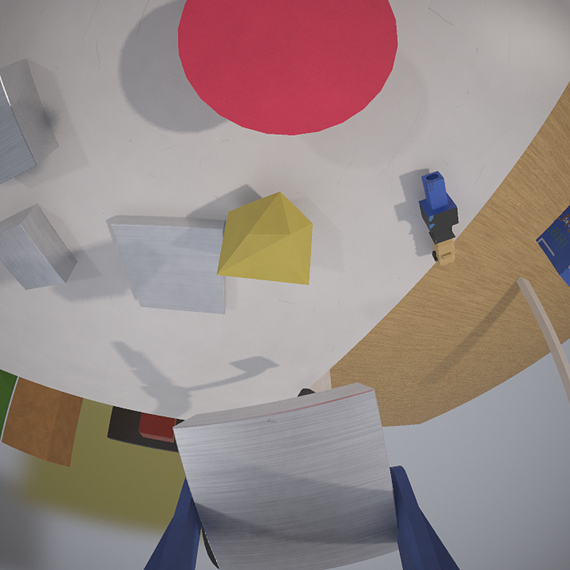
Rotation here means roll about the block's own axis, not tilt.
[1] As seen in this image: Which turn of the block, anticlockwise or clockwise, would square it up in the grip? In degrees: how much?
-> Clockwise, 10°
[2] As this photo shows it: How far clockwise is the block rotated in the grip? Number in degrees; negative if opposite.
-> -10
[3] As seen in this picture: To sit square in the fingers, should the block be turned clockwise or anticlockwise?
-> Clockwise
